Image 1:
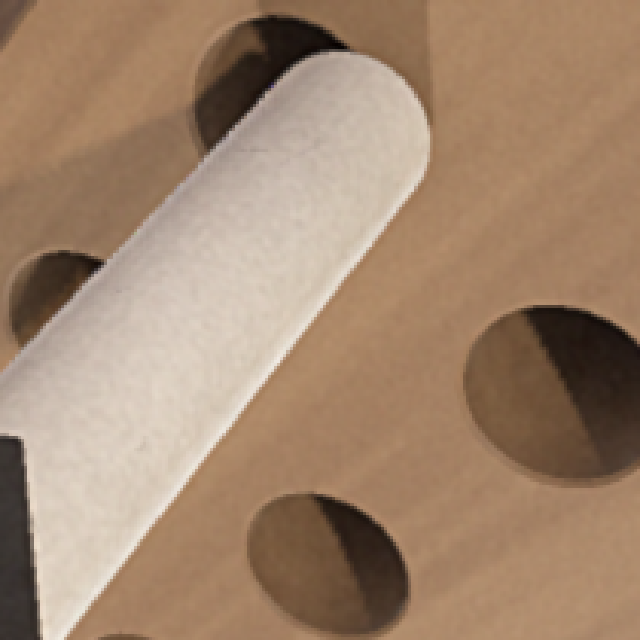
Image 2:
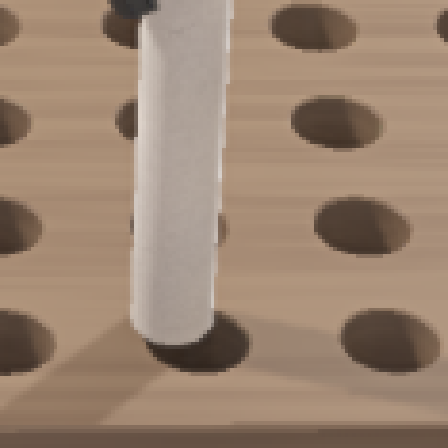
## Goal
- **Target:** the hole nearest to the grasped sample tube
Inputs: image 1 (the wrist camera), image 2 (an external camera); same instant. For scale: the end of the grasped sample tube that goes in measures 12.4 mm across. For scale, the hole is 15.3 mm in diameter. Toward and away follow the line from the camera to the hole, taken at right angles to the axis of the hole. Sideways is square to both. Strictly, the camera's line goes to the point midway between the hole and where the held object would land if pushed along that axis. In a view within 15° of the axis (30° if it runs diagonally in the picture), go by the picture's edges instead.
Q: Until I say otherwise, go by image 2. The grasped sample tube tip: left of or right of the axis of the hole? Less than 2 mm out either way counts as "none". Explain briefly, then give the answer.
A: Tip at (171, 322), hole at (198, 340)
Gap along the axis ≈ 0.4 mm
Pushed straight in, it lands at (171, 324)
Its miss has a component of 28.4 px left
Scale that way ≈ 6.65 px/mm
Offset = 28.4 / 6.65 = 4.3 mm
So: left

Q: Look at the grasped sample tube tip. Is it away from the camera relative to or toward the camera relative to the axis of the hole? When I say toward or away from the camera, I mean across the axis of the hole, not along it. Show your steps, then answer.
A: Image 2: tip at (171, 322), hole at (198, 340)
Image 1: tip at (351, 130), hole at (284, 120)
Let g be the gap along the axis, d the offset away from image 2's camera, and s the offset to the right in image 2
s ≈ -4.3 mm
In image 2 it looks 2.3 mm out along the axis: 0.79 g + 0.61 d = 2.3
In image 1 it looks 4.0 mm across the axis (right is positive): 0.99 d - 0.17 s = 4.0
Solving: g = 0.4 mm, d = 3.3 mm
So: away

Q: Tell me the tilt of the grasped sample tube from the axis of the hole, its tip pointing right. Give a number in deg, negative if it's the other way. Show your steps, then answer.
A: Tip at (171, 322)
50 mm back along its center line: (184, 37)
If it were straight, that would be at (198, 38)
The difference has a component of 13.7 px left
At about 7.22 px/mm, that's 13.7 / 7.22 = 1.9 mm
Its back end leans asin(1.9 / 50) = 2° that way, so its tip points right
So: 2
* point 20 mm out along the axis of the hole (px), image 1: (161, 252)
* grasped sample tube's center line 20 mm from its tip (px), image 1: (239, 260)
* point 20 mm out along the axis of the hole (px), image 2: (209, 232)
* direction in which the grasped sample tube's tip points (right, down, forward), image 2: [-0.02, 0.71, 0.70]
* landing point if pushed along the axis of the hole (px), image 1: (353, 128)

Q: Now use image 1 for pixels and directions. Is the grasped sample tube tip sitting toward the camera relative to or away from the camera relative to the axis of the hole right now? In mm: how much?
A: 3.6 mm toward
